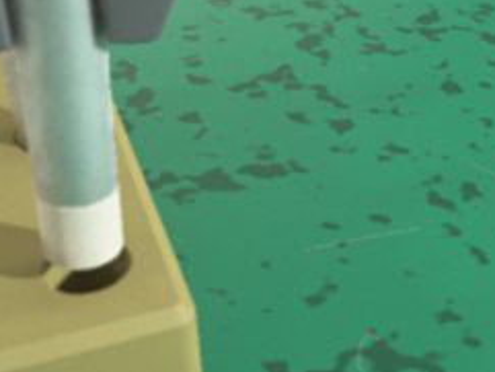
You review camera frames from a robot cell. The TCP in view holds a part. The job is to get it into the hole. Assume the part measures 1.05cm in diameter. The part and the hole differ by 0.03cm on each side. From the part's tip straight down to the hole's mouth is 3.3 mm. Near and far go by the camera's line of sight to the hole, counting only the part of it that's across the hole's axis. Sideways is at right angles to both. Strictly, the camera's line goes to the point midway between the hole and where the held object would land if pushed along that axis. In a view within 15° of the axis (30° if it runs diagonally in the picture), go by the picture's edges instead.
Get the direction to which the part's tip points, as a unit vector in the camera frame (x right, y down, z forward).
[-0.11, 0.84, 0.53]
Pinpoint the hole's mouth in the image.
(87,265)
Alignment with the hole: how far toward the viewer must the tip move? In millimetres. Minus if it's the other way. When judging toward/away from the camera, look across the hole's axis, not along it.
0.2
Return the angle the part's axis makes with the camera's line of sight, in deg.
52
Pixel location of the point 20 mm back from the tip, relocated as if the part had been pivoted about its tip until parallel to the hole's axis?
(61,125)
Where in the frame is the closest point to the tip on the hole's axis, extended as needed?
(83,247)
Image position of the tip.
(83,247)
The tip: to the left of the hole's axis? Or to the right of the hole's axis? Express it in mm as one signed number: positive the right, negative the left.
-0.1
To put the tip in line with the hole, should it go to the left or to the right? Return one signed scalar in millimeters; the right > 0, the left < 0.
0.1
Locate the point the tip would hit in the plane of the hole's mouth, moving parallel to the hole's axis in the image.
(86,264)
